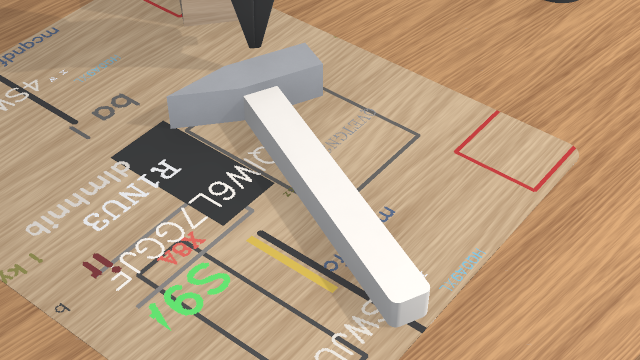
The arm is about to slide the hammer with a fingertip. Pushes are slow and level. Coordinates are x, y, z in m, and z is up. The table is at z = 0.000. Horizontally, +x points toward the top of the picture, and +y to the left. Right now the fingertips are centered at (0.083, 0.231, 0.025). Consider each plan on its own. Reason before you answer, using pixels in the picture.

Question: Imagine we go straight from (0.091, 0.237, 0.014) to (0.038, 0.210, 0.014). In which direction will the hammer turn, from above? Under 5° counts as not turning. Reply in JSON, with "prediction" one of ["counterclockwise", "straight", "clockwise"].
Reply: Center of mass: (264, 96)
Path: (248, 52) to (281, 96)
Looking along the push, its line passes 0.012 m left of the center of mass.
Pushing on the left turns it clockwise.
Answer: {"prediction": "clockwise"}

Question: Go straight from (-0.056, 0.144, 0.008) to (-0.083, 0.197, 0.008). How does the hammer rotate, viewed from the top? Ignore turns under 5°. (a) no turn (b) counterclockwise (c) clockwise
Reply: Center of mass: (264, 96)
Path: (376, 191) to (296, 220)
Looking along the push, its line passes 0.118 m left of the center of mass.
Pushing on the left turns it clockwise.
Answer: c

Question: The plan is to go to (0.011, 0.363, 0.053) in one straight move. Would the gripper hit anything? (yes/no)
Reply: Path of the gripper's tip: (254, 46) to (55, 74)
Height above the table: 0.025 m to 0.053 m
Nothing is in the way.
Answer: no
